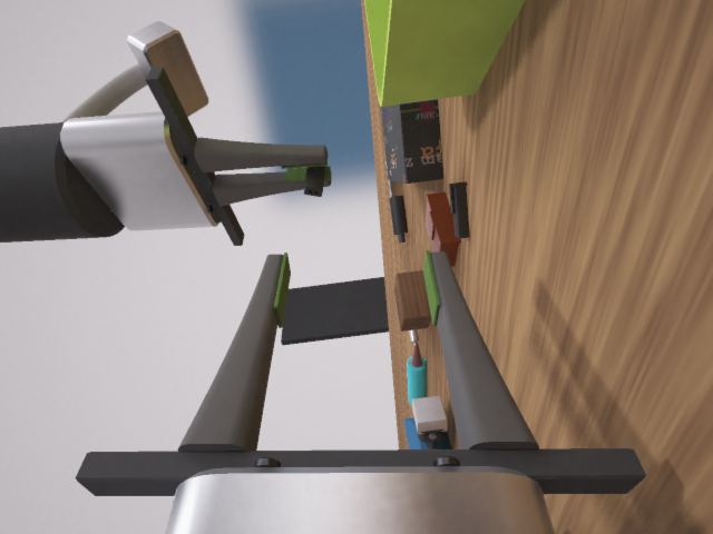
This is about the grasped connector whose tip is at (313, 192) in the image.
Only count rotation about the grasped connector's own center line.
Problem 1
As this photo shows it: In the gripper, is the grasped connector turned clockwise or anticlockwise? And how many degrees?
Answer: 19° clockwise
